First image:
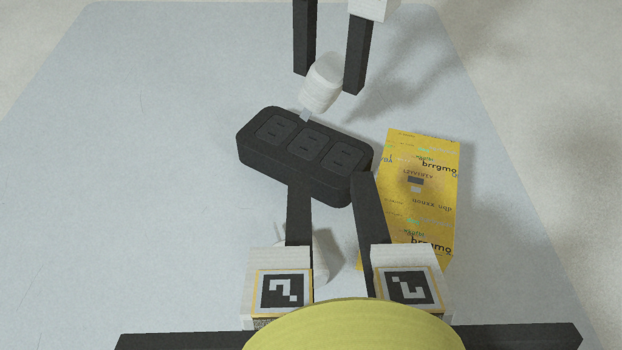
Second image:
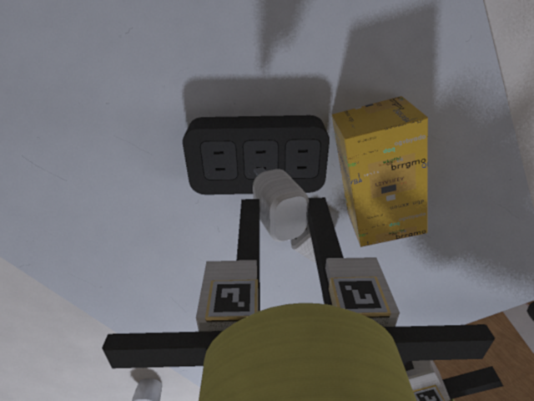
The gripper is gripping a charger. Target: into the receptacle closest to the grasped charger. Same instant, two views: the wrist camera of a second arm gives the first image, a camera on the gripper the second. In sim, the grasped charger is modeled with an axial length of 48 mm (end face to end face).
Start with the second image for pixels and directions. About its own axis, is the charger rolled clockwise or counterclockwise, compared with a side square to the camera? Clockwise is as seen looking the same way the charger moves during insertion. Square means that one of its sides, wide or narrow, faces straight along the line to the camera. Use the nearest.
Clockwise

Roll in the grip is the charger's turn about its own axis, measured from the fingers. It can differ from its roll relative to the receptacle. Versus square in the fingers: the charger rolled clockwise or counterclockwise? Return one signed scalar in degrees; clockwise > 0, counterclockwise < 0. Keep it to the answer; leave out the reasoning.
0

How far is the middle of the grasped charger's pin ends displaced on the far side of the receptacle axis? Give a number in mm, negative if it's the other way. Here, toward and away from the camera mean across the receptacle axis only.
-1

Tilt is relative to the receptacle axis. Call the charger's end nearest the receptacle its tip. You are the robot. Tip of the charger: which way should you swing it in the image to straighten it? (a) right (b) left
a

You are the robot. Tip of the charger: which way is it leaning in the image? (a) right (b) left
b
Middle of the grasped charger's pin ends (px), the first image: (307,114)
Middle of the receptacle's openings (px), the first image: (308,143)
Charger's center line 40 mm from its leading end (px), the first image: (328,75)
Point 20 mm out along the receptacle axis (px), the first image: (309,123)
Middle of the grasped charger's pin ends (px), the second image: (258,177)
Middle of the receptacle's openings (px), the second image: (261,160)
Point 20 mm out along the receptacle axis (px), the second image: (261,174)
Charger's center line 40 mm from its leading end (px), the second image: (284,211)
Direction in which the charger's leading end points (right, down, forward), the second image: [-0.38, -0.50, 0.78]
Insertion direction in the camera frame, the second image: [-0.02, -0.56, 0.83]
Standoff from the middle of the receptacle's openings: 26 mm
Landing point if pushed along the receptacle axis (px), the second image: (258,158)
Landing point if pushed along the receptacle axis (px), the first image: (307,141)

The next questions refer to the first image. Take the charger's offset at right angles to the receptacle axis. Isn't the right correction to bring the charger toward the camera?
Yes

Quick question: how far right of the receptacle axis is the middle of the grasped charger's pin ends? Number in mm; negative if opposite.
-1
